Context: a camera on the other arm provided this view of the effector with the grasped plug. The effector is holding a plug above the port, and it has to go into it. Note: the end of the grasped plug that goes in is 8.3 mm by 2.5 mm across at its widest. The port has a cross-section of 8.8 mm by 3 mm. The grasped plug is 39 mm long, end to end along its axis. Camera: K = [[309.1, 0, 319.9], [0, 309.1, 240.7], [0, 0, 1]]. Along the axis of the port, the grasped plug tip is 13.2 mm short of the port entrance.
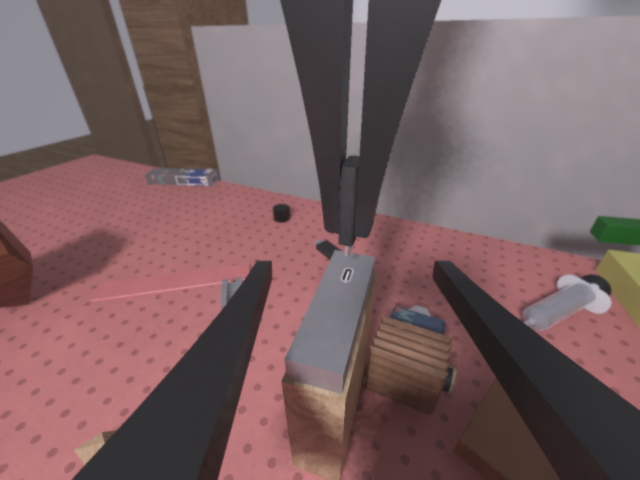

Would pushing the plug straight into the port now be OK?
Yes. It's lined up and straight, so slide it straight in.

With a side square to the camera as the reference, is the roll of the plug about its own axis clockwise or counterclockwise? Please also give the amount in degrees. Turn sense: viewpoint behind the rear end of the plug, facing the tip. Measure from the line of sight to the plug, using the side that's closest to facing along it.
11 degrees clockwise

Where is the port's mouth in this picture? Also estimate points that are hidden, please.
(347, 274)

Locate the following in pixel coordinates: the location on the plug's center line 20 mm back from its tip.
(350, 208)

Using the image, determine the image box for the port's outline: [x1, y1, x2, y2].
[342, 268, 351, 281]

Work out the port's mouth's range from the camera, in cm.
14.0 cm

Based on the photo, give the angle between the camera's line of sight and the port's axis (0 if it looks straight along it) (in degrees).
50

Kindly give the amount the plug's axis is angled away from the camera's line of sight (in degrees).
55

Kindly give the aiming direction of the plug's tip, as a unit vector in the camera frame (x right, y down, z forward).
[0.01, 0.83, 0.56]

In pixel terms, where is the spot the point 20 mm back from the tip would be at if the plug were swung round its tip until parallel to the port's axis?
(350, 208)

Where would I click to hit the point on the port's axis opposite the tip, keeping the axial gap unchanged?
(348, 250)

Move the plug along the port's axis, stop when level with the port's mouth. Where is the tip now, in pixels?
(347, 274)
